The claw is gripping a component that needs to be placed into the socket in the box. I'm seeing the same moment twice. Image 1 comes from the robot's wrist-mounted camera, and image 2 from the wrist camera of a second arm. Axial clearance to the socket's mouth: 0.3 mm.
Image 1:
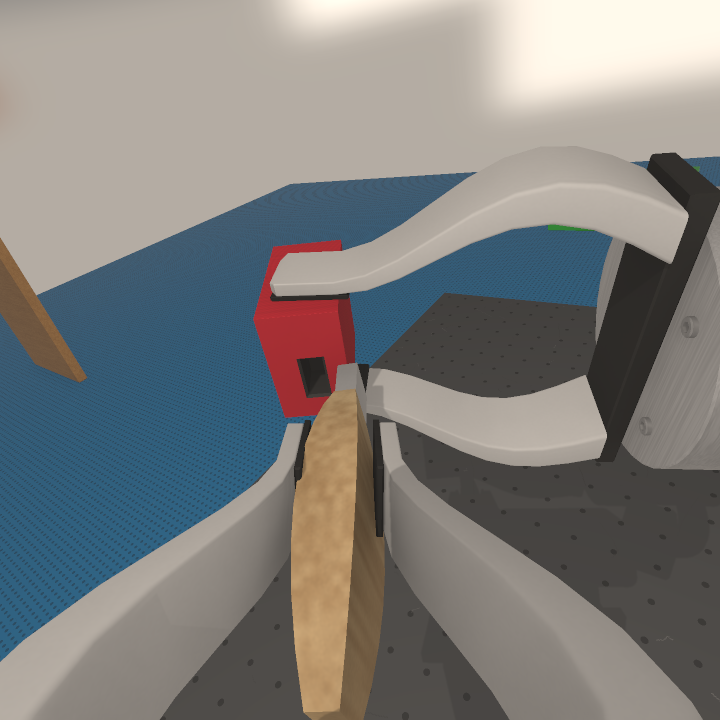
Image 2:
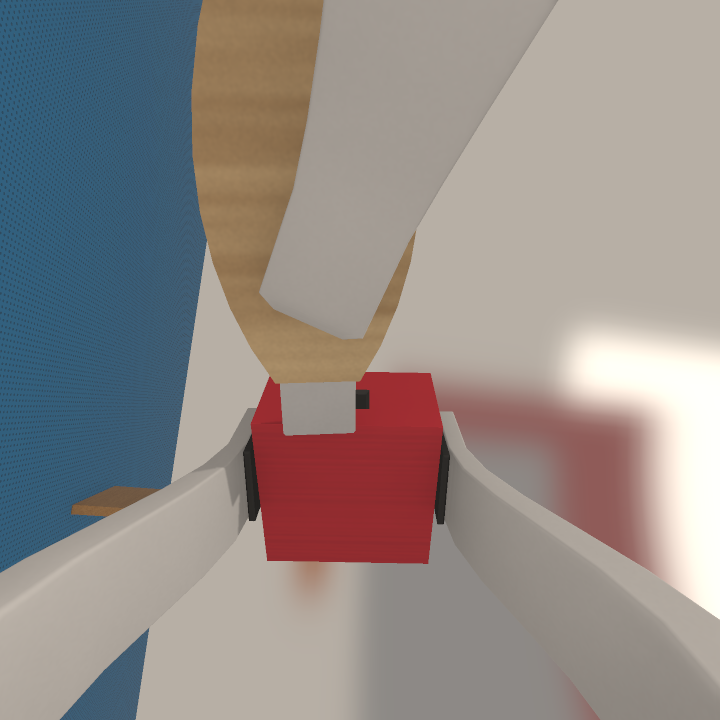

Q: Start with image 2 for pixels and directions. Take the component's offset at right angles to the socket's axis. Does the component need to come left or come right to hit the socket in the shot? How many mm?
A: Right, 2.9 mm
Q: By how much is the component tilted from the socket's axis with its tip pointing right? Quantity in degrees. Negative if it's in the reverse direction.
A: 0
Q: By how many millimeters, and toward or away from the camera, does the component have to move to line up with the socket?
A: 10.5 mm away from the camera.
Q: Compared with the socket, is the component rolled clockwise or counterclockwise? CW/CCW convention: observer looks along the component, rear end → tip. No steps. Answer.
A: counterclockwise
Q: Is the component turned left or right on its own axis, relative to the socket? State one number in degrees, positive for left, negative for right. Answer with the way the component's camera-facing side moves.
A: -6
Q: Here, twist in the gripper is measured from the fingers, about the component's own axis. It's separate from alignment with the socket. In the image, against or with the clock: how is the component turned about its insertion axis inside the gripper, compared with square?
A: against the clock
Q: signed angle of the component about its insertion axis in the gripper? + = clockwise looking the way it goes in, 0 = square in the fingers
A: -12°
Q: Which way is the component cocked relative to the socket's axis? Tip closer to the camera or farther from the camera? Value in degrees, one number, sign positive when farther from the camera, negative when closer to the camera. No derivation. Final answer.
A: -2
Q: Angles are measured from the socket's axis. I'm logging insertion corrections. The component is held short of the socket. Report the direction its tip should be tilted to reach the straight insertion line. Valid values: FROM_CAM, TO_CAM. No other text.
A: FROM_CAM
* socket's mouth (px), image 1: x=315, y=378
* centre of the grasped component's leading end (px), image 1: x=352, y=380
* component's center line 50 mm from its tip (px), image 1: x=343, y=547
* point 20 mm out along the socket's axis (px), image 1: x=310, y=432
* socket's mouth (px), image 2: x=333, y=398
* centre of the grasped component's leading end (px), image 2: x=319, y=426
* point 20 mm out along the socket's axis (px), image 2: x=331, y=312
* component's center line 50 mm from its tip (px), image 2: x=310, y=148
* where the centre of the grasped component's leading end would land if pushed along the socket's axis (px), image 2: x=319, y=427
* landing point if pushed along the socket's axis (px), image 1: x=352, y=379
